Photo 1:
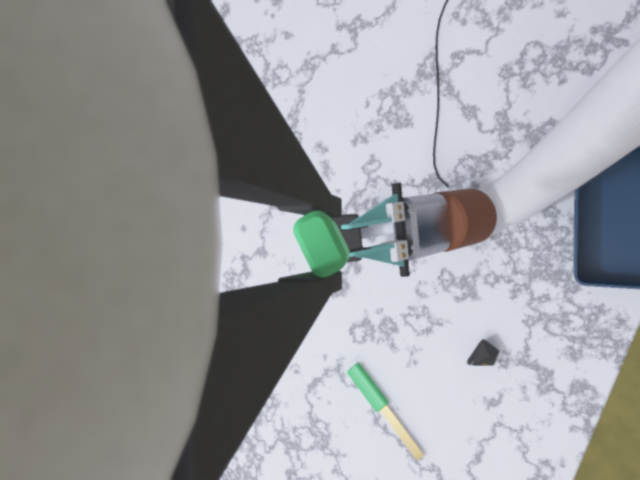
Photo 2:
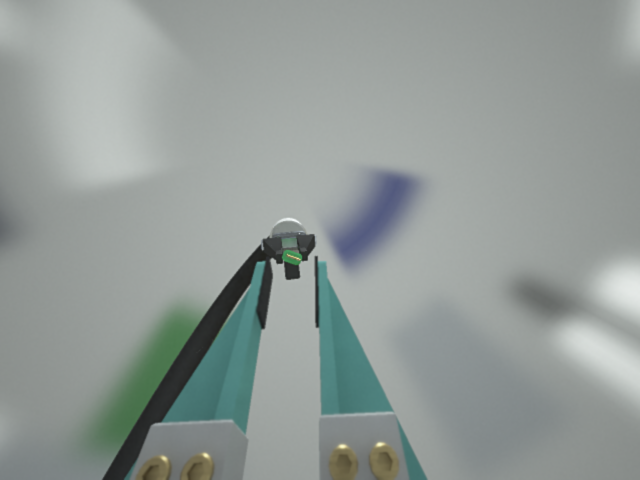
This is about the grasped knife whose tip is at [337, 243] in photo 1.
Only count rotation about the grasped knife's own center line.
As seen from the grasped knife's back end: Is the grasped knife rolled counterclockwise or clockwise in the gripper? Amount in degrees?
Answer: 26° counterclockwise
